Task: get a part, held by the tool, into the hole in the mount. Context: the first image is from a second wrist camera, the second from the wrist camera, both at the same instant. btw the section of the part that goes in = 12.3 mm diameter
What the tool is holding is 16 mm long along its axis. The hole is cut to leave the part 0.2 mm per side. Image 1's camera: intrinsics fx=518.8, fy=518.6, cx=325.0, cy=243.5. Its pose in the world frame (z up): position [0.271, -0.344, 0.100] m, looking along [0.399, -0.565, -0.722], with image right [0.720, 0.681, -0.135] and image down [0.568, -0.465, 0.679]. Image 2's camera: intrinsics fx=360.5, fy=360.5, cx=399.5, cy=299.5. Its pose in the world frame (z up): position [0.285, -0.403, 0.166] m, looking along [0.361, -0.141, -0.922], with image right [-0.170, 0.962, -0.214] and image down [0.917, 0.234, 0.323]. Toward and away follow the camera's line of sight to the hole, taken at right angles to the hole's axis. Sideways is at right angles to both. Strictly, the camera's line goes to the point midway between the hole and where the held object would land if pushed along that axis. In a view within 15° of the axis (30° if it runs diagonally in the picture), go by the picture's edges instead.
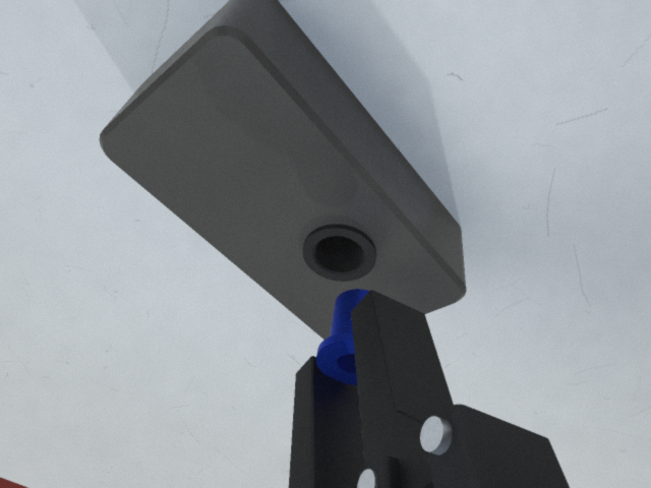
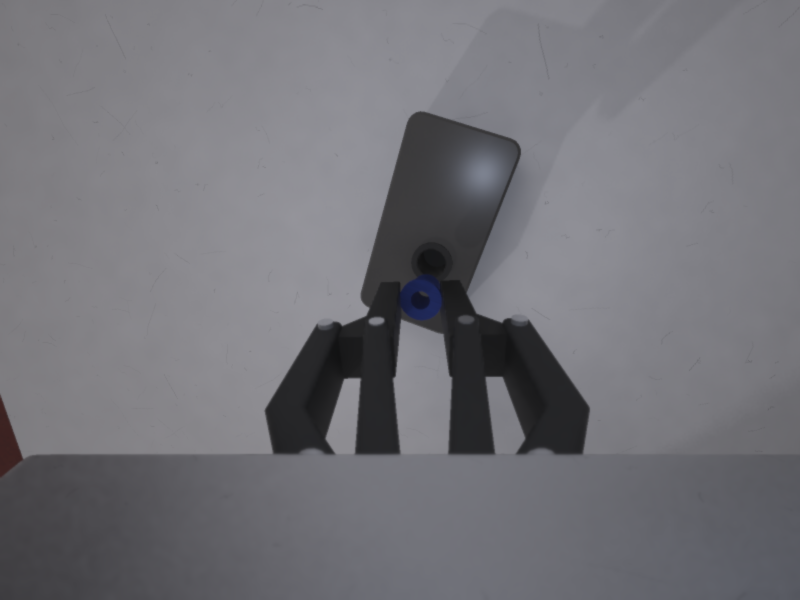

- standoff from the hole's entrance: 11.5 mm
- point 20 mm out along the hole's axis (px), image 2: [424, 274]
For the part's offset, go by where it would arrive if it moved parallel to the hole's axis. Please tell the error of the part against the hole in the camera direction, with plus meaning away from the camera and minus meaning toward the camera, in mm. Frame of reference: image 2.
+7.5 mm
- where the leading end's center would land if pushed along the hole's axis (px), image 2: [430, 280]
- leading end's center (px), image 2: [426, 288]
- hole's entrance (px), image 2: [431, 263]
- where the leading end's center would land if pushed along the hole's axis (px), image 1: [364, 271]
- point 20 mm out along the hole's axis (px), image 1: [328, 318]
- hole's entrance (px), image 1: [339, 256]
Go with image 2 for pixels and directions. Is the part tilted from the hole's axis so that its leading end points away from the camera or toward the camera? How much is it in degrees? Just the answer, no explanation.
0°
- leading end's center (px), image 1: [360, 306]
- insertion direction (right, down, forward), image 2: [0.21, -0.32, 0.92]
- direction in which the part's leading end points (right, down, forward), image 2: [0.21, -0.32, 0.92]
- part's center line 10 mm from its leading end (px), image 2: [422, 295]
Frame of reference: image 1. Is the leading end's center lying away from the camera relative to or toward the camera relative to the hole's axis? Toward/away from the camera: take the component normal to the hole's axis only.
away
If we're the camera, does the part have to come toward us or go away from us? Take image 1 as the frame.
toward us
